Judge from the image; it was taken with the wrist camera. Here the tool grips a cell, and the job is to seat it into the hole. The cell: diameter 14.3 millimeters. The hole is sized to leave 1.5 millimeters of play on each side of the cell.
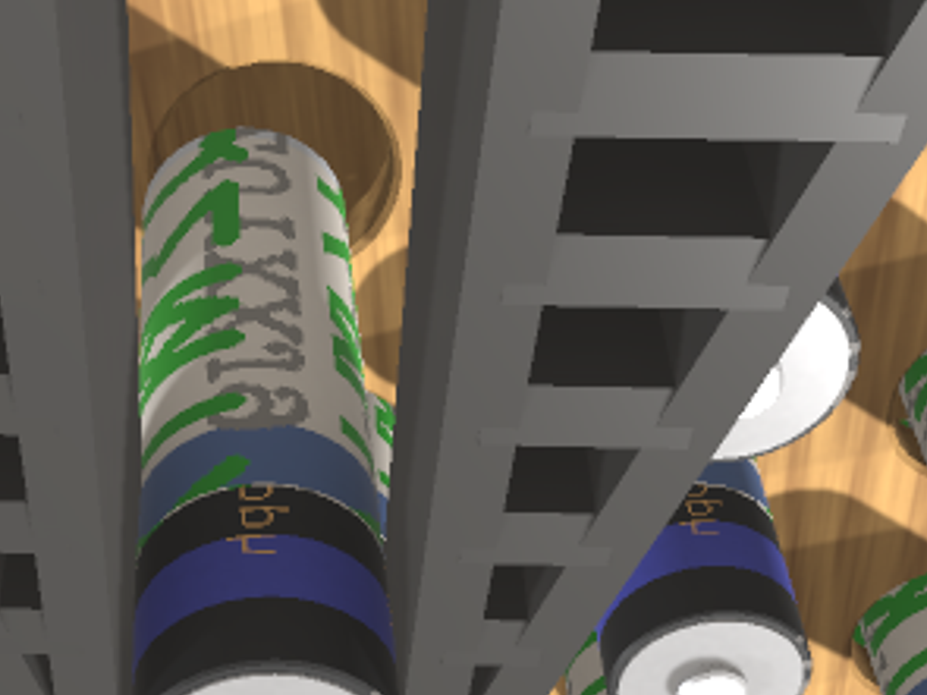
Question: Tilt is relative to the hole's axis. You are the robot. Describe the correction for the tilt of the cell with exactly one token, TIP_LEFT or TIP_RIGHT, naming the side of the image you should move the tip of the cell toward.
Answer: TIP_RIGHT
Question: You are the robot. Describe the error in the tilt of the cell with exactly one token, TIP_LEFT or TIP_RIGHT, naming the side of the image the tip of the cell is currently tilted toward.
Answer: TIP_LEFT
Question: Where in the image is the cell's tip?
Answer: x=243, y=215
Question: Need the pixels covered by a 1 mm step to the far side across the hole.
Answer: 12.3
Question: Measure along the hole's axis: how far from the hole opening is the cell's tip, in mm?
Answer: 4 mm
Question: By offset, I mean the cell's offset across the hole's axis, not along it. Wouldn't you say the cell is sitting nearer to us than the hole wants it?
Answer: No
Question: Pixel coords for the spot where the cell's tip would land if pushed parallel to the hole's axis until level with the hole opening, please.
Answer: x=243, y=187
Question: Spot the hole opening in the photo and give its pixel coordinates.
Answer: x=274, y=176
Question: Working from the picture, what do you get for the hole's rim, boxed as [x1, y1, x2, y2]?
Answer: [154, 65, 394, 276]
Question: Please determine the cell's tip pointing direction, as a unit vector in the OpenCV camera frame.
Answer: [-0.02, -0.74, 0.67]
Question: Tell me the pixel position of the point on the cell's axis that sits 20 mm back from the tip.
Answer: x=251, y=393
